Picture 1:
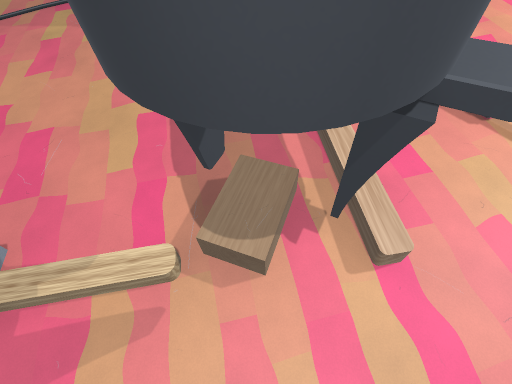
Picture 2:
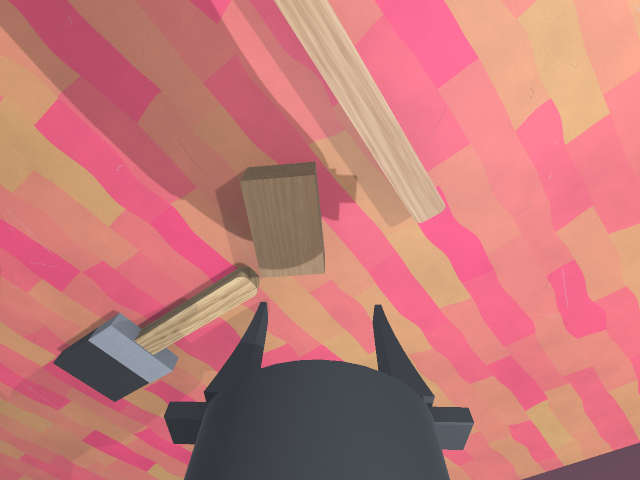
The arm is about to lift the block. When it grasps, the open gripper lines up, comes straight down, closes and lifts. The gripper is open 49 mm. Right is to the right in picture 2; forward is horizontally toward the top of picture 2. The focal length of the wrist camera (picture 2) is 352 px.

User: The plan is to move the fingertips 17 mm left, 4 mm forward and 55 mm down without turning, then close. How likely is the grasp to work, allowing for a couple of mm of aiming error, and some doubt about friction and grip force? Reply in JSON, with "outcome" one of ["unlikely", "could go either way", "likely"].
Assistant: {"outcome": "likely"}

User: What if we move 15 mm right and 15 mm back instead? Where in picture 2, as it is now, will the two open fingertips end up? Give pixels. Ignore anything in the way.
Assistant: [299, 334] and [401, 336]

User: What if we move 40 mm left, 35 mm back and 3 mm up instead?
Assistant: [194, 365] and [290, 367]

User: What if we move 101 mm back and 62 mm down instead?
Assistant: [289, 354] and [353, 356]

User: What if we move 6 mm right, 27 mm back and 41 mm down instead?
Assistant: [289, 298] and [371, 299]

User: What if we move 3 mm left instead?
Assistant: [261, 310] and [367, 312]

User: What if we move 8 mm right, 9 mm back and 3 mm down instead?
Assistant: [285, 320] and [387, 322]

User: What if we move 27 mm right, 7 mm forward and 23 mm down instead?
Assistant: [326, 270] and [422, 271]
